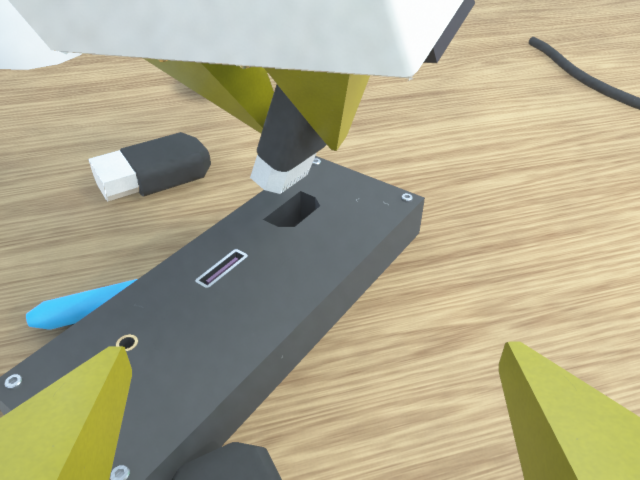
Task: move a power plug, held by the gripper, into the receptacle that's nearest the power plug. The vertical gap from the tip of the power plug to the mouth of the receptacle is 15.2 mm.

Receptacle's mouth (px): (294, 210)
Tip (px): (282, 174)
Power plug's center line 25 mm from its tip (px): (299, 127)
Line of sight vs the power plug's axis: 45.3 degrees
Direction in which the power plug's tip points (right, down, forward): [-0.30, 0.58, 0.76]
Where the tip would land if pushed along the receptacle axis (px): (283, 206)
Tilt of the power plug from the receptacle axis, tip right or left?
Left
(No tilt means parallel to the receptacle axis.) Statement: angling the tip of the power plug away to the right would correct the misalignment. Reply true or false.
true
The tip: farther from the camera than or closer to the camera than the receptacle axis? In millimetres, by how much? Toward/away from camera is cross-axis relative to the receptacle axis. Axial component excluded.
Farther, 3.1 mm
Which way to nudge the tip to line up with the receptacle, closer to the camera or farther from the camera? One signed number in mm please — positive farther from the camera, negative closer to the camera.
-3.1
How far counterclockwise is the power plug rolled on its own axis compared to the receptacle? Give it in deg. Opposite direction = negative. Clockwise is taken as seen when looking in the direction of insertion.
-0.9
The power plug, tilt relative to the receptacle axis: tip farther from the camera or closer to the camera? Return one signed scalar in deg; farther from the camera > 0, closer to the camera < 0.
13.8
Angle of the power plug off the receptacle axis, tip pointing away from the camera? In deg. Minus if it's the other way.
13.8
